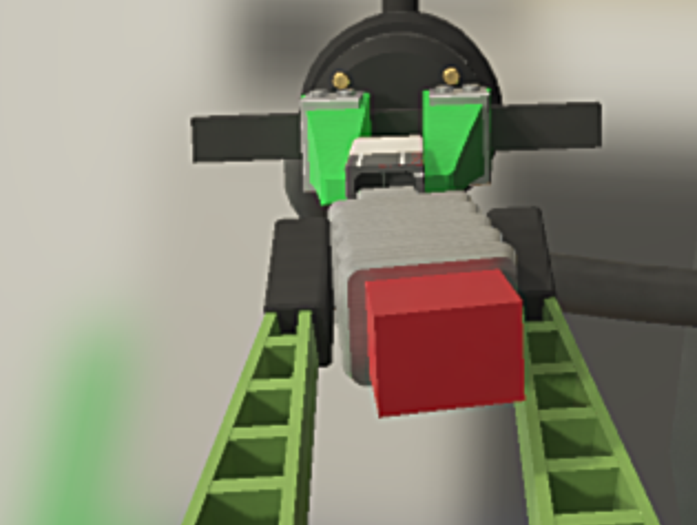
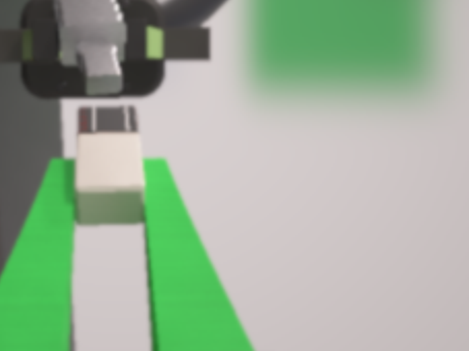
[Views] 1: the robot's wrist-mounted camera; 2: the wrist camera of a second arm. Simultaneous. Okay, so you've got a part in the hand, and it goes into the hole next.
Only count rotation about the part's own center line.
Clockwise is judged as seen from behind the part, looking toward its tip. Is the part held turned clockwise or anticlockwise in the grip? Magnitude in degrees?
0 degrees
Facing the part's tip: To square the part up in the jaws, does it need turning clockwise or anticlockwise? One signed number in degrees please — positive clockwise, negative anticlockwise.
0
